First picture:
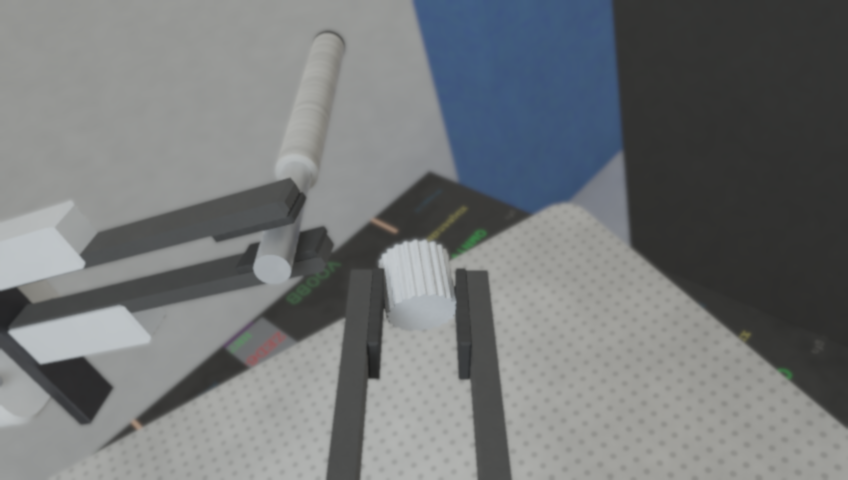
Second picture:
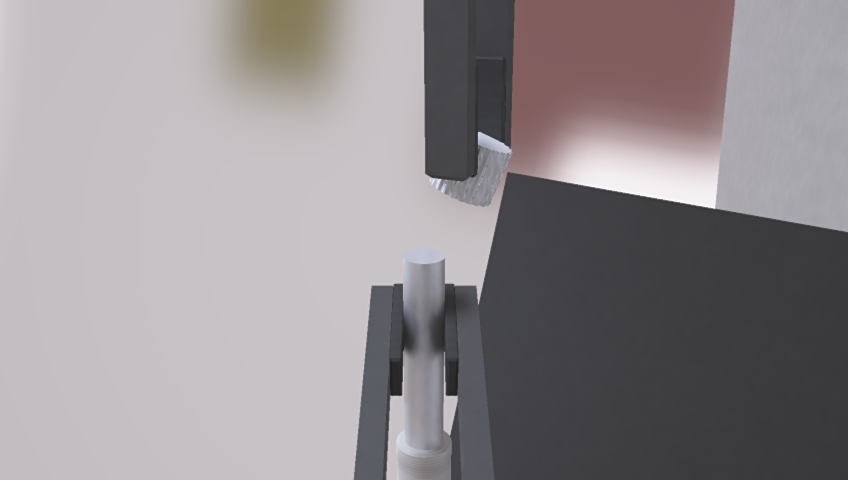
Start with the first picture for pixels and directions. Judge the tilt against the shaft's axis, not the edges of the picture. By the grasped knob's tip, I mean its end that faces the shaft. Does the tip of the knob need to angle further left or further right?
Further right
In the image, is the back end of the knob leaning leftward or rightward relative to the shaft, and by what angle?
Rightward, 11°
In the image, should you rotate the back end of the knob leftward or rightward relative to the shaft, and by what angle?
Leftward, 11°
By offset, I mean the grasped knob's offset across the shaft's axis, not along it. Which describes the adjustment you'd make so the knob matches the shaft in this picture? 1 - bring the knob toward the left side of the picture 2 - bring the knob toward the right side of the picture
1
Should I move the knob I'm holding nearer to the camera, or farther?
I should move it farther.
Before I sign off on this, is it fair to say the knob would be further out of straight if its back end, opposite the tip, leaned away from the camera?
Yes
